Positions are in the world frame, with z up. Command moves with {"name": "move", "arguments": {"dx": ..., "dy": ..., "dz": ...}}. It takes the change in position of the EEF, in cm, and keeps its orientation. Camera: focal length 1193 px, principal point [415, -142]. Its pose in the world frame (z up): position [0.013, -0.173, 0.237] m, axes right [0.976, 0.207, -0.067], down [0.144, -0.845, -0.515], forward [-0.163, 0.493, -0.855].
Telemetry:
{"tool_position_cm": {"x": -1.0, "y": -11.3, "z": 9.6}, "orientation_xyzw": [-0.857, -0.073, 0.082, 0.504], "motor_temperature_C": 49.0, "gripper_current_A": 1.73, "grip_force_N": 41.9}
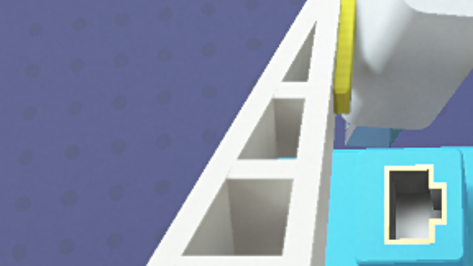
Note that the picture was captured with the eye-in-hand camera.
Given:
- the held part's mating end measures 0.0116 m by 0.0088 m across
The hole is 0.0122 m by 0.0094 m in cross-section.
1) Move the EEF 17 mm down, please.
{"name": "move", "arguments": {"dx": 0.0, "dy": 0.0, "dz": -1.7}}

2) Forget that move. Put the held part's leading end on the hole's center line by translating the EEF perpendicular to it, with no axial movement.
{"name": "move", "arguments": {"dx": 0.4, "dy": -0.3, "dz": 0.0}}
